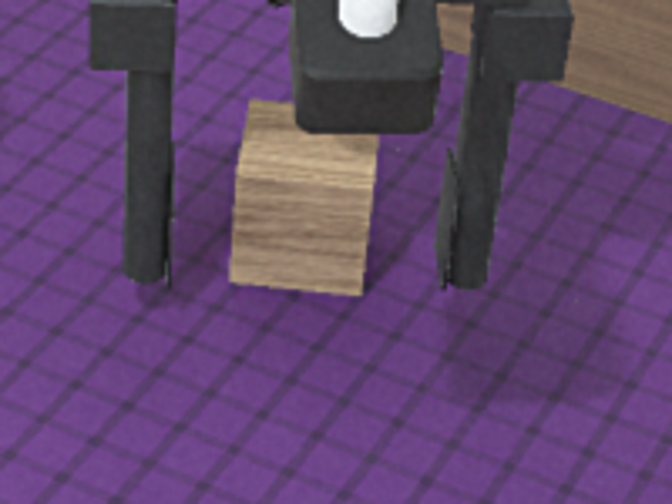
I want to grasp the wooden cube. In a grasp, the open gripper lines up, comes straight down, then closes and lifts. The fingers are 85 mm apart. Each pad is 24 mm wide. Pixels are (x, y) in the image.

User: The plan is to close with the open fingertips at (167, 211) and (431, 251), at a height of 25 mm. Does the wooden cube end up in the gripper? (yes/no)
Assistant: yes
